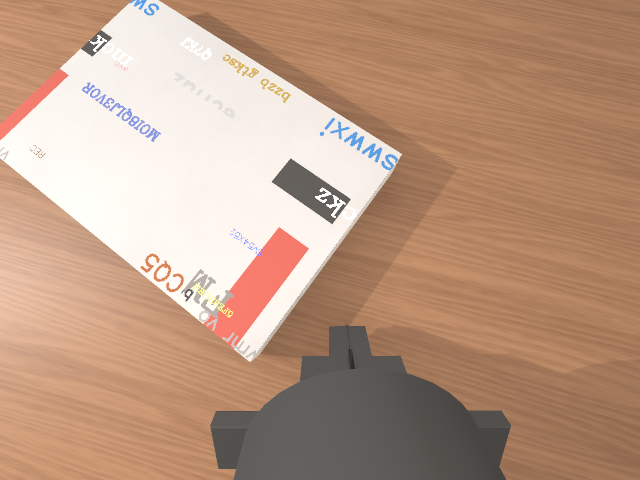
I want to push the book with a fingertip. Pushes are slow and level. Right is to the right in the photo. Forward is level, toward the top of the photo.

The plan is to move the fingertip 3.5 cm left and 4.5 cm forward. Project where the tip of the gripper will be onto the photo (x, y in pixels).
(276, 250)

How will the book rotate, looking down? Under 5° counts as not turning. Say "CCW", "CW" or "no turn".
no turn
